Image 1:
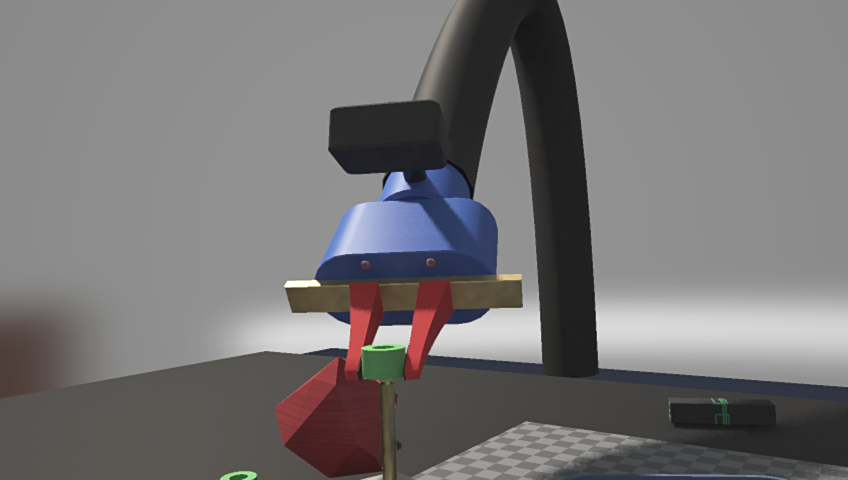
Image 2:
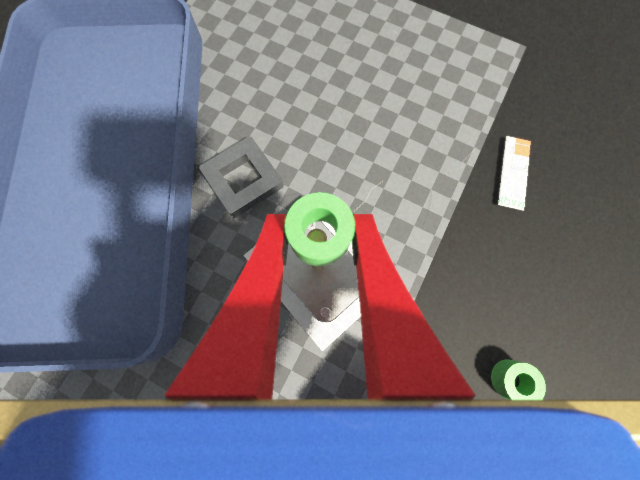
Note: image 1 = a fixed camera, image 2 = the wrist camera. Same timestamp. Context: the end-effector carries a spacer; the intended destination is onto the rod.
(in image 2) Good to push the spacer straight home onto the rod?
Yes. It's lined up and straight, so guide it straight on.
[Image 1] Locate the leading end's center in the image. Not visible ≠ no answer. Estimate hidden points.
(384, 375)
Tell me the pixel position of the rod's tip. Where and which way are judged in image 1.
(386, 381)
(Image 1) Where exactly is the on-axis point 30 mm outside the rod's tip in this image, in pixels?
(384, 313)
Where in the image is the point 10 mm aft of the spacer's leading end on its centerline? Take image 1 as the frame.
(383, 353)
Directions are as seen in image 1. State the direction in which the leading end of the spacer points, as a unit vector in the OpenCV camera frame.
[0.04, 1.00, -0.03]
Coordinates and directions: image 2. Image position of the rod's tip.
(316, 237)
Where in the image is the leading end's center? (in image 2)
(320, 236)
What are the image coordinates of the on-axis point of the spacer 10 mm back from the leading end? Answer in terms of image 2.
(319, 227)
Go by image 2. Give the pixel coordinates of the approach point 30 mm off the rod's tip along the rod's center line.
(315, 206)
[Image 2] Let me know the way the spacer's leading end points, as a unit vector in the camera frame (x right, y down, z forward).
[0.00, 0.24, 0.97]
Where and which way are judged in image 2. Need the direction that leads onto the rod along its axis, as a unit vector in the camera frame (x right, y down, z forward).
[0.00, 0.24, 0.97]
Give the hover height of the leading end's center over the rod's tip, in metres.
0.0023
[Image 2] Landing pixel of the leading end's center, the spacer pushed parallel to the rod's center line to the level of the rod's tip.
(320, 238)
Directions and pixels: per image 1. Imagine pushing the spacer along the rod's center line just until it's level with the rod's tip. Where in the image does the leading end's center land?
(384, 380)
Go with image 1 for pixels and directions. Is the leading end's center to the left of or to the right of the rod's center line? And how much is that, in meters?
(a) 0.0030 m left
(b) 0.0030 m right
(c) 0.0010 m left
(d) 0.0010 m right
c
